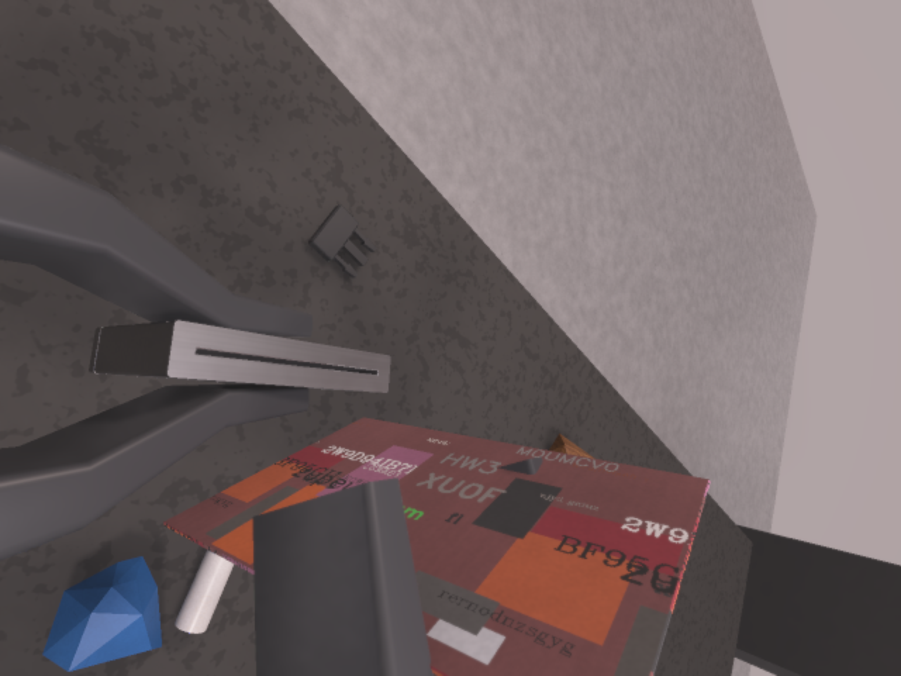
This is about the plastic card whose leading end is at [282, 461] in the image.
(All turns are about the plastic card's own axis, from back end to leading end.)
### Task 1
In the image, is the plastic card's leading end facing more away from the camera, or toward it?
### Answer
Away
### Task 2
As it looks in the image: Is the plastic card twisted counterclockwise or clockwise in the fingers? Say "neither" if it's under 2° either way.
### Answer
Counterclockwise
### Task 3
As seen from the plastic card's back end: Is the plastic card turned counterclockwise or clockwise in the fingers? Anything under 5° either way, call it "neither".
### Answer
Counterclockwise
